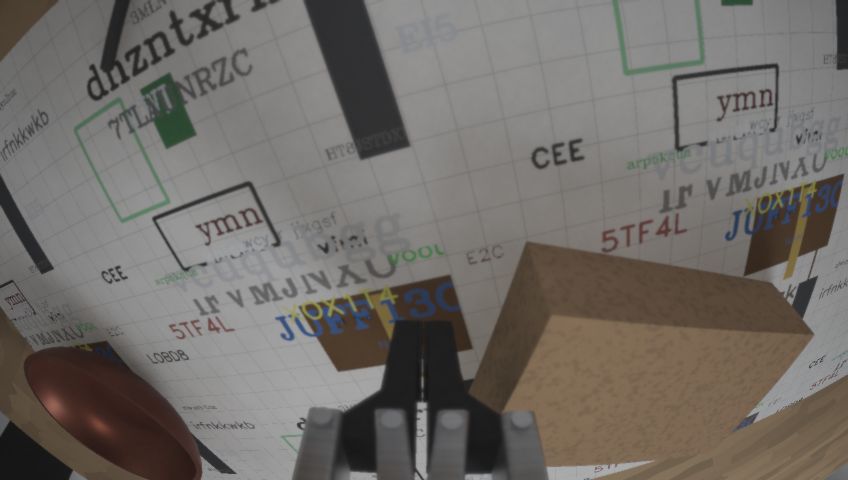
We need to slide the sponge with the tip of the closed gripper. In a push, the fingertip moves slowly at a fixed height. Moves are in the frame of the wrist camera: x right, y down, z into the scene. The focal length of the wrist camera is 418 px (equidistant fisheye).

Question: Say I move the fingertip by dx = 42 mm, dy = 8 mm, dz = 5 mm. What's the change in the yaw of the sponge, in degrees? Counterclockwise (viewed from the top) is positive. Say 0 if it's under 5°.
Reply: 0

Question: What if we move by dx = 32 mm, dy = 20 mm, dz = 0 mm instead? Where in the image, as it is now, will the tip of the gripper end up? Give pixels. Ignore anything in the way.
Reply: [529, 403]

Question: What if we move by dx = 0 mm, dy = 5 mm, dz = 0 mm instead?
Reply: [423, 358]
